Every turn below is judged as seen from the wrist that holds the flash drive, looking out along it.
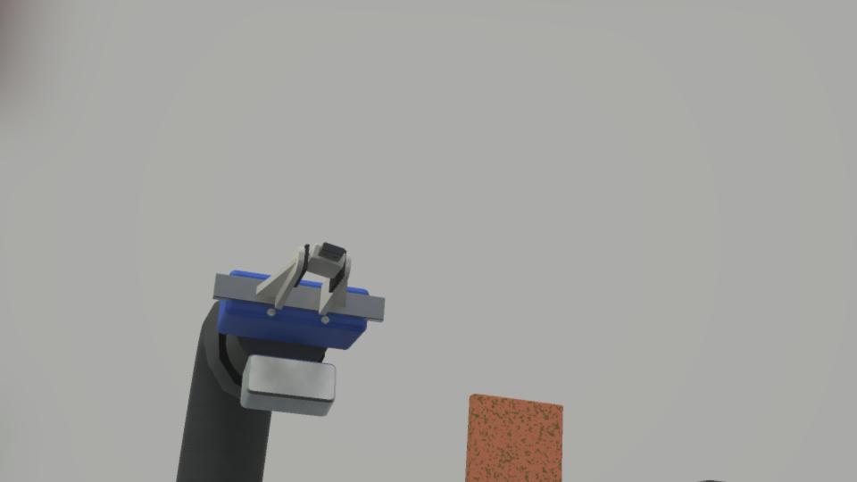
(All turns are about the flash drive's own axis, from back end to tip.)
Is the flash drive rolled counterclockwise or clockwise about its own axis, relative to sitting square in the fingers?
Counterclockwise
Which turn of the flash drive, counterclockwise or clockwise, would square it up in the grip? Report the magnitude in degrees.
9.9° clockwise
